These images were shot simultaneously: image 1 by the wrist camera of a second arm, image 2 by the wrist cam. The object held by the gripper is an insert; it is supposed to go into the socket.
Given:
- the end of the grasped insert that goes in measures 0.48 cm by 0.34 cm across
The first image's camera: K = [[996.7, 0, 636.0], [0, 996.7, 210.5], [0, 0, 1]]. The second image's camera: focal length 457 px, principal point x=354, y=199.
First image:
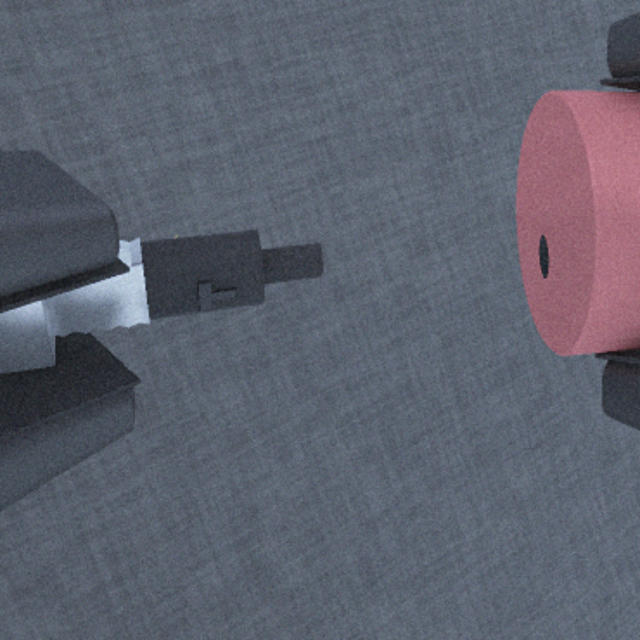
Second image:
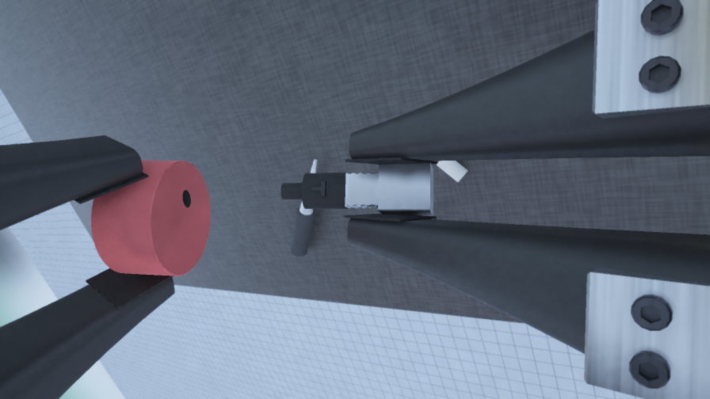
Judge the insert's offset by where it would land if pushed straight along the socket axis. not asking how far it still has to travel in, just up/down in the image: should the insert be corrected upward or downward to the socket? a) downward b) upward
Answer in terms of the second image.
a
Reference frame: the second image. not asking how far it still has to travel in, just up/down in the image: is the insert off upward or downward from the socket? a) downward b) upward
b
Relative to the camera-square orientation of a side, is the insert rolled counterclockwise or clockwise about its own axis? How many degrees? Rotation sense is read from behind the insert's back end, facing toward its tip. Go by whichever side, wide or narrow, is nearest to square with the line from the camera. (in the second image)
9° clockwise
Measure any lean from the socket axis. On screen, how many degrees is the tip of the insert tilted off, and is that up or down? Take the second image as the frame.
2°, down
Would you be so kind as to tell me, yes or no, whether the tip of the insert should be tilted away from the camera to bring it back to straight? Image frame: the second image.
No
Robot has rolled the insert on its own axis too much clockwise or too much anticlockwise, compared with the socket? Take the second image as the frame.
clockwise
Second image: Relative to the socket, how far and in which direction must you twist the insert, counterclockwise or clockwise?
Twist it 44° counterclockwise.
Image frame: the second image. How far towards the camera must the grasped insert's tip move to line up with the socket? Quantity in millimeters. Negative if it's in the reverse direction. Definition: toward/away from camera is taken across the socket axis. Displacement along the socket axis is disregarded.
6.2
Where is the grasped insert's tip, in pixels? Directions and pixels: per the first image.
x=320, y=259
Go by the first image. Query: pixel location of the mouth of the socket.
x=543, y=256
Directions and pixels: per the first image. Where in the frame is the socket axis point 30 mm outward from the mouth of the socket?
x=287, y=271
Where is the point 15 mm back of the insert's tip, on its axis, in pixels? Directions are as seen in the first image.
x=184, y=276
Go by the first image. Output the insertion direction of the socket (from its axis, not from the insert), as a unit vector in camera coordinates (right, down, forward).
[0.92, -0.04, 0.38]
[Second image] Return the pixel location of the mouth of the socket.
x=186, y=198
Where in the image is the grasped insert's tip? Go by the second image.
x=283, y=191
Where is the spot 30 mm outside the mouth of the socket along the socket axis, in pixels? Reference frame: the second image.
x=290, y=201
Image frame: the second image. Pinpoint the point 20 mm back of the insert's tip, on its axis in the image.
x=351, y=190
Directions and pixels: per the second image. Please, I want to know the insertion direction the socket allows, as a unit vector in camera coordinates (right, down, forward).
[-0.99, -0.02, 0.15]
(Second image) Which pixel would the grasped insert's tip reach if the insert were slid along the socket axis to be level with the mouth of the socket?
x=198, y=189
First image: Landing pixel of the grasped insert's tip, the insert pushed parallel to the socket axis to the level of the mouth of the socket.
x=528, y=248
